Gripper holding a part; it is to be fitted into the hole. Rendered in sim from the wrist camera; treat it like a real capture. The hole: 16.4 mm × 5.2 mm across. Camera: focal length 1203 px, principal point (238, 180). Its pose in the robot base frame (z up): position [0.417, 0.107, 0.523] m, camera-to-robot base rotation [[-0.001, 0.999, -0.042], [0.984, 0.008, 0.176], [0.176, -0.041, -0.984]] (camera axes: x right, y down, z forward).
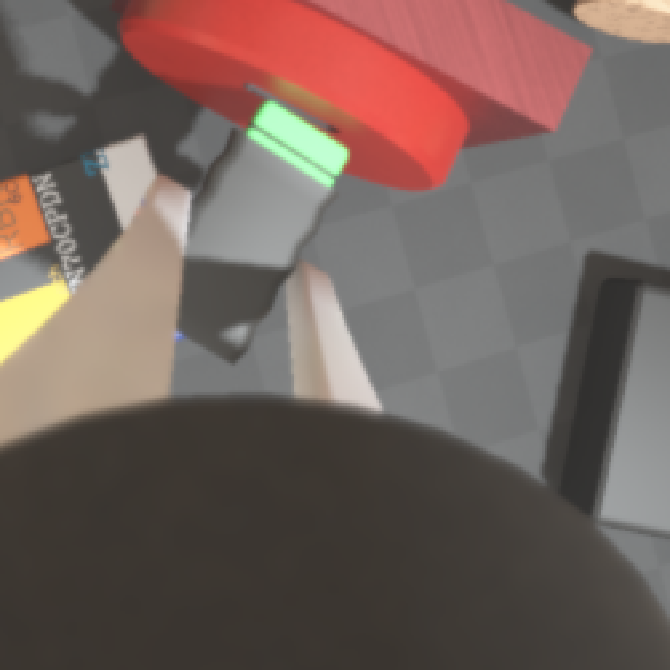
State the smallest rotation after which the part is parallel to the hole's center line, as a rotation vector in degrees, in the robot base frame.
[0, -1, 5]
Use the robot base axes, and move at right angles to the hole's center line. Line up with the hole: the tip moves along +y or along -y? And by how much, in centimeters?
-y, 0.26 cm
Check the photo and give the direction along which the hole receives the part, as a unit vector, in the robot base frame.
[-0.90, 0.44, 0.00]
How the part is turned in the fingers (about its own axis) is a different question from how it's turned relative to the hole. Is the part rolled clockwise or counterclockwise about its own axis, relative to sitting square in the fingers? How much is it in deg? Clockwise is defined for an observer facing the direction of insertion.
0.0 degrees
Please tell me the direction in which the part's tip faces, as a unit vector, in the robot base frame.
[-0.86, 0.51, 0.01]
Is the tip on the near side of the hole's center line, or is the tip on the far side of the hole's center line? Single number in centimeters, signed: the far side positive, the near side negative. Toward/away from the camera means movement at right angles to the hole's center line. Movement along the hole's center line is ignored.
-0.16
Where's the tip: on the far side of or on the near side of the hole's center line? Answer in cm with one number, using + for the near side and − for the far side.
0.16
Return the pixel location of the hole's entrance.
(291, 108)
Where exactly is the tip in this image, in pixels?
(306, 127)
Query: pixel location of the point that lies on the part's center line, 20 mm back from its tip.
(238, 241)
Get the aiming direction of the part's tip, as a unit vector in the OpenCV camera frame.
[0.51, -0.85, 0.11]
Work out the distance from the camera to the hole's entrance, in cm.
18.3 cm
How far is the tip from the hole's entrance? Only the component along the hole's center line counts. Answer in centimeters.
0.18 cm
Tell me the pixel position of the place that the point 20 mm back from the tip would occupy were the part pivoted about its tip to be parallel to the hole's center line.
(248, 246)
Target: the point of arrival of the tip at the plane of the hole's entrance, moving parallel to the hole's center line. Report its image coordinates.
(311, 116)
